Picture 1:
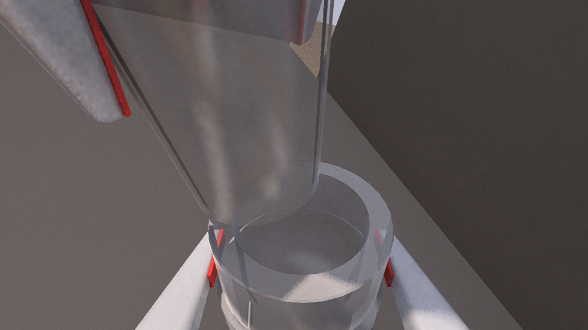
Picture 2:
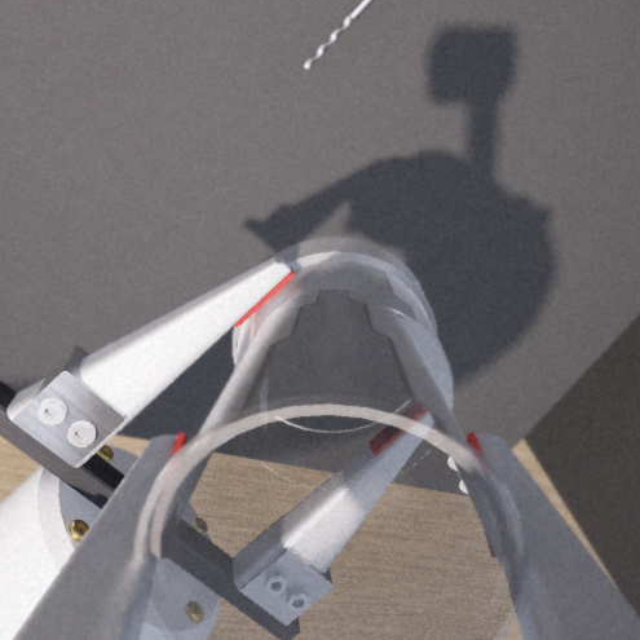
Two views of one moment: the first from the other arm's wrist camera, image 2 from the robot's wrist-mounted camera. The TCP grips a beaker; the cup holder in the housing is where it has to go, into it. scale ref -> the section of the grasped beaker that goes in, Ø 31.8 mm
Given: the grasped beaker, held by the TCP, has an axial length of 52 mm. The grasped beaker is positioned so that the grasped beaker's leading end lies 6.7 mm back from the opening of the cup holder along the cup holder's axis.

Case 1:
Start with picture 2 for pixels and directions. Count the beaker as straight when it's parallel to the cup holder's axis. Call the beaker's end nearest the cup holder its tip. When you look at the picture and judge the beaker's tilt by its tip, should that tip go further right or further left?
The tip should go further left.
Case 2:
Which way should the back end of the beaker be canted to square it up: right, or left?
It should be canted right.
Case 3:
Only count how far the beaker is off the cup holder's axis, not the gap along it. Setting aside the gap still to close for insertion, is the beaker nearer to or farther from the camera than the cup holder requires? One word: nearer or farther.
nearer
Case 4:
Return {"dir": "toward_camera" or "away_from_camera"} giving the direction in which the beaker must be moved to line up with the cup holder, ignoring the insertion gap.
{"dir": "away_from_camera"}
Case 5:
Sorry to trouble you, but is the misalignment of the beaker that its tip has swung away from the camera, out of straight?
Yes
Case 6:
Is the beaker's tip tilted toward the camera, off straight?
No.
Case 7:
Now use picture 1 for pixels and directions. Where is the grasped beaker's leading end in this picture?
(257, 177)
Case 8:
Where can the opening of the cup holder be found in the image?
(300, 213)
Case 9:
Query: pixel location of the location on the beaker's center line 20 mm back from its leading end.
(242, 109)
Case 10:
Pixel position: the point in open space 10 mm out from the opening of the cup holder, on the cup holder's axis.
(301, 184)
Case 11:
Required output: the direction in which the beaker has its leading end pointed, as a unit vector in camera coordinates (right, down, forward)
[0.09, 0.77, 0.63]
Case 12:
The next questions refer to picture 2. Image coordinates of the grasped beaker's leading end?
(333, 367)
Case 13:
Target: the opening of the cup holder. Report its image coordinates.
(343, 402)
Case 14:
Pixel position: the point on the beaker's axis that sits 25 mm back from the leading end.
(331, 442)
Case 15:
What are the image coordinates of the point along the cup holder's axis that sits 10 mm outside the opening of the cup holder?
(347, 431)
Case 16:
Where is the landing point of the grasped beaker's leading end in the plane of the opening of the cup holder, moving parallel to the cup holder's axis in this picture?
(331, 350)
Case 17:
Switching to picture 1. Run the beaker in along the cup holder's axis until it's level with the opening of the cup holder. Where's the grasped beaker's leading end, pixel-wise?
(259, 196)
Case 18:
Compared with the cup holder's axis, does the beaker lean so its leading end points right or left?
right
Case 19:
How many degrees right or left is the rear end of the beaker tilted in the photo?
5° left.
